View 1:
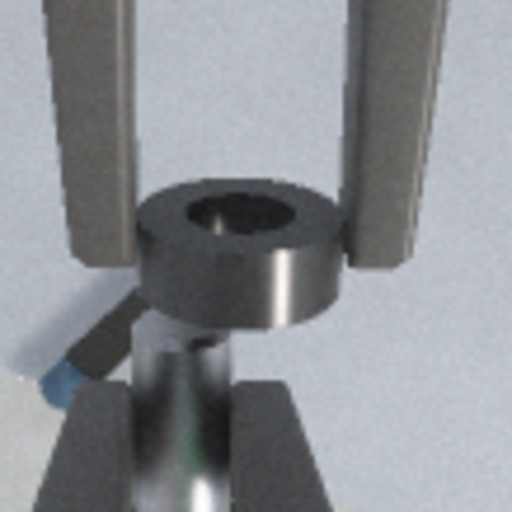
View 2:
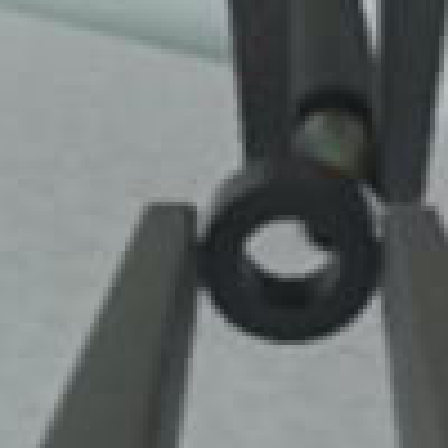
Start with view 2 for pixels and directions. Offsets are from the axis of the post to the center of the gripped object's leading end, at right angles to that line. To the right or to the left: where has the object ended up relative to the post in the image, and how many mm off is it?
To the left, 6.2 mm
